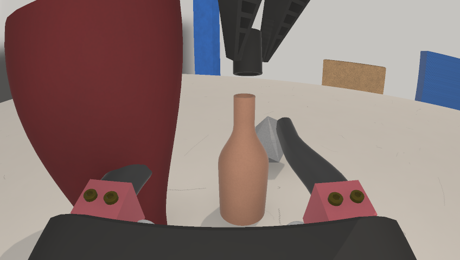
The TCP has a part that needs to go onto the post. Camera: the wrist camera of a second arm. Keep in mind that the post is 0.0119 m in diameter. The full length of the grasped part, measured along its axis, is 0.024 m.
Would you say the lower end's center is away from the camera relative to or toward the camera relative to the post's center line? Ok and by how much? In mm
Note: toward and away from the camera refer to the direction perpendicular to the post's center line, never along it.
Hard to tell from this view: probably between 4.0 mm toward and 7.0 mm away. I'd look again from closer, or from another side.
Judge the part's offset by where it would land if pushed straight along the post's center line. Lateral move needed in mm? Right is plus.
-1.7 mm
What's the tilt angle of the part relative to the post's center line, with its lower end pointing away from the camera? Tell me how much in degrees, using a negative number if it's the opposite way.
-16
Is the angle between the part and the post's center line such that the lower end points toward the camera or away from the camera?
toward
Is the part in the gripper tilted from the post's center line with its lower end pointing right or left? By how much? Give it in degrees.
right, 1°
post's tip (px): [244, 95]
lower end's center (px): [247, 74]
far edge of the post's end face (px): [244, 93]
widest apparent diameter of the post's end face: 22 px
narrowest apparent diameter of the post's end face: 5 px
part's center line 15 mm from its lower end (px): [247, 47]
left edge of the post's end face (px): [233, 95]
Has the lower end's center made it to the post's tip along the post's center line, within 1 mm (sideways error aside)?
no
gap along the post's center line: 11.5 mm
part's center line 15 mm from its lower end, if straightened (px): [247, 46]
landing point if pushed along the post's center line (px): [247, 94]
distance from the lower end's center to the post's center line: 2.6 mm
